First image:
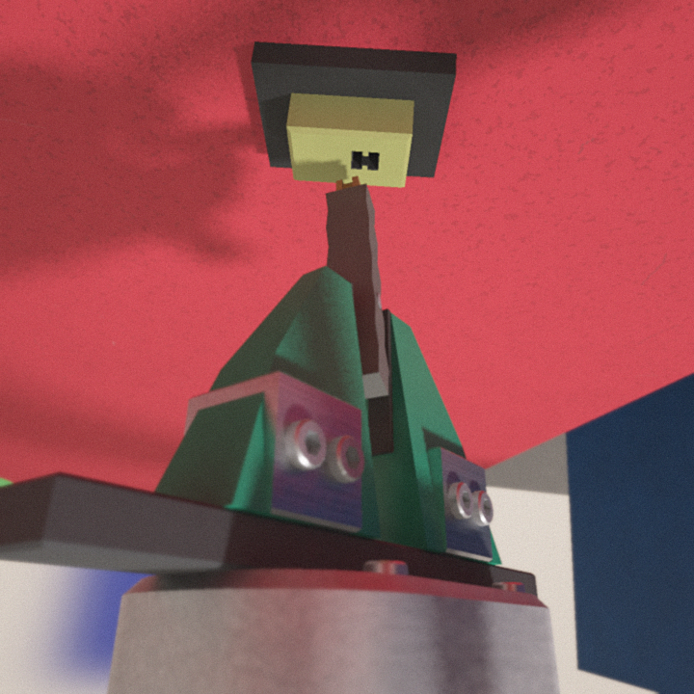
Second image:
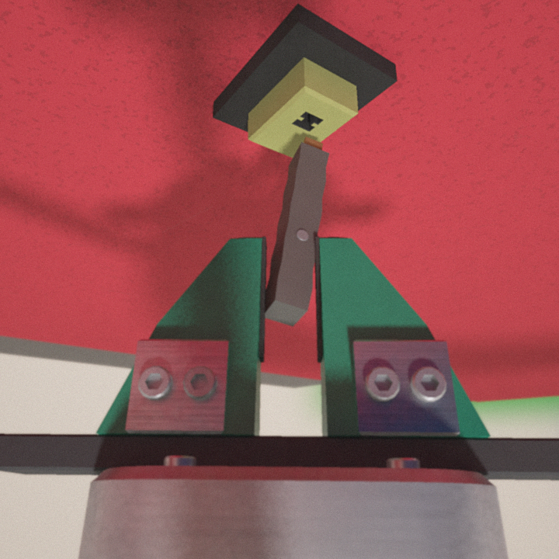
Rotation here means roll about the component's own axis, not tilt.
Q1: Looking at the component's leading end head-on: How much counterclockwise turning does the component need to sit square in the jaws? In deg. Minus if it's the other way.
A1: -22

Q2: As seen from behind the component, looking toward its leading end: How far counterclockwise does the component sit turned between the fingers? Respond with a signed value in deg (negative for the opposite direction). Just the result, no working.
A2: -22

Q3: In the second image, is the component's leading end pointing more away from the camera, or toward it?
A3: away

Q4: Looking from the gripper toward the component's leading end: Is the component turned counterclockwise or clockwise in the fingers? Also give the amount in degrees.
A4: 22 degrees clockwise

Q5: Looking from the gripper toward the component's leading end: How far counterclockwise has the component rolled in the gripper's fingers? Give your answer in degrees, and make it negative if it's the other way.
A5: -22
